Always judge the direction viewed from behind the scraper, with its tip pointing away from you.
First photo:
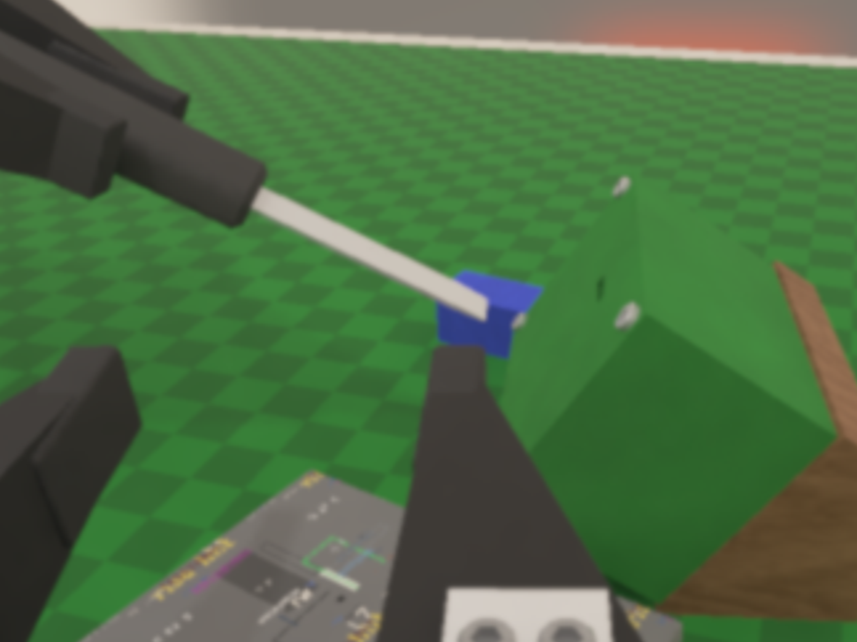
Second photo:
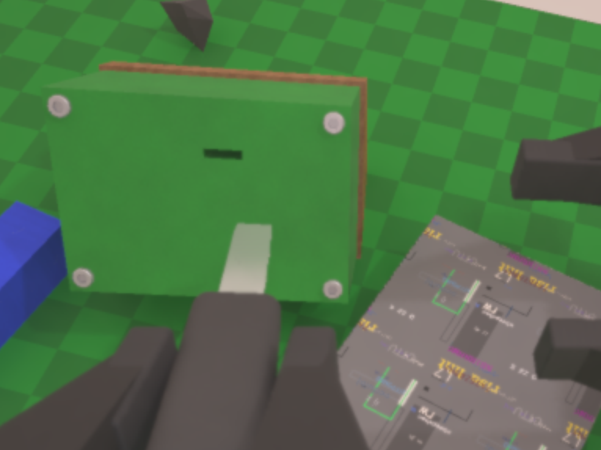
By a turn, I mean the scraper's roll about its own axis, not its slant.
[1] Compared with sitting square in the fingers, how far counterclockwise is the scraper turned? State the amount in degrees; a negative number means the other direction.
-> -7
